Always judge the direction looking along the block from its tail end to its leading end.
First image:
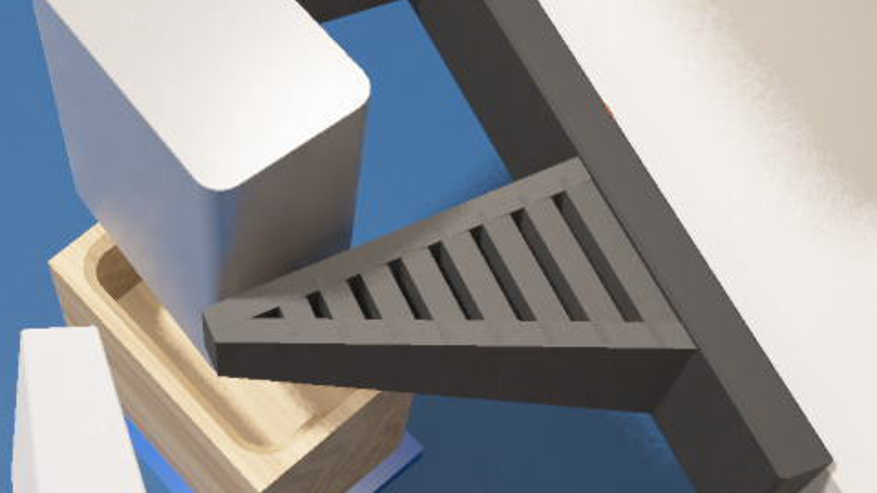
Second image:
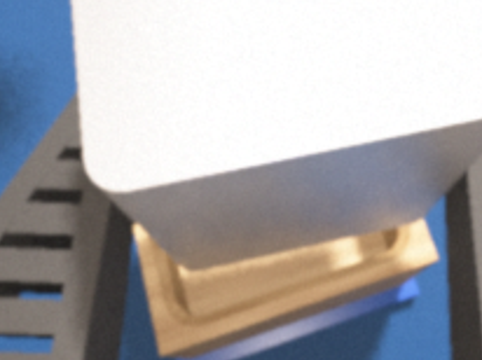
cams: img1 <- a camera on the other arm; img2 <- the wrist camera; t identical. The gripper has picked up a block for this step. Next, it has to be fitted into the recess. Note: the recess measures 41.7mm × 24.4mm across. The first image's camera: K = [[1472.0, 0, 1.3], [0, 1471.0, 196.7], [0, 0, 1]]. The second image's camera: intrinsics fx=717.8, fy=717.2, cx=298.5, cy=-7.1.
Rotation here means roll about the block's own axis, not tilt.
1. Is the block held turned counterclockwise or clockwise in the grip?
Counterclockwise
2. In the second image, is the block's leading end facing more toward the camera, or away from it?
Away
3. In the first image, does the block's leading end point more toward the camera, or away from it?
Away
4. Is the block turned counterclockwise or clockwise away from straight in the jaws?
Counterclockwise
